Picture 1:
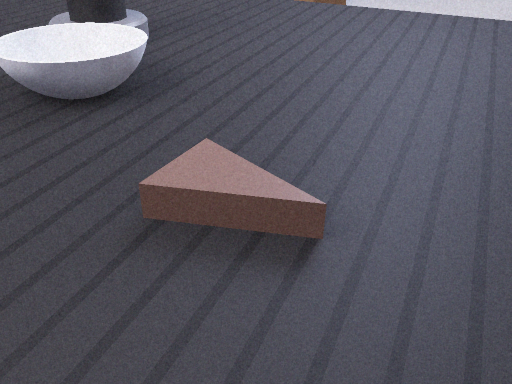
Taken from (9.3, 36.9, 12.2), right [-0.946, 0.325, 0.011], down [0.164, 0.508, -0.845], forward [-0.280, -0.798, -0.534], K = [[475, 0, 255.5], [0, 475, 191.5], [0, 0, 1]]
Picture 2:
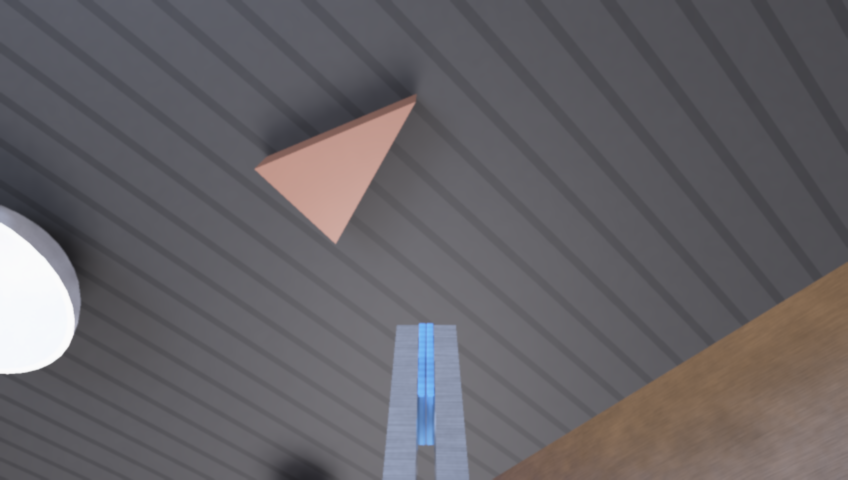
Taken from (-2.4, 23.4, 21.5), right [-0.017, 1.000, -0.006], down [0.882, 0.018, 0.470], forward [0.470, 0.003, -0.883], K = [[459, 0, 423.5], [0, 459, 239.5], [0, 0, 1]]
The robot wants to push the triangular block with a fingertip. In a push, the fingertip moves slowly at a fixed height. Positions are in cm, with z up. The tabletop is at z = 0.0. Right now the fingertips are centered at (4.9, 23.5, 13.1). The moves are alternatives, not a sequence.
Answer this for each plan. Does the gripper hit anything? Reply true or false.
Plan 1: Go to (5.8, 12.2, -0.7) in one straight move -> true
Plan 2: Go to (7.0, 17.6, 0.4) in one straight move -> true
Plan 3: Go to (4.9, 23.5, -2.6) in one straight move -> true
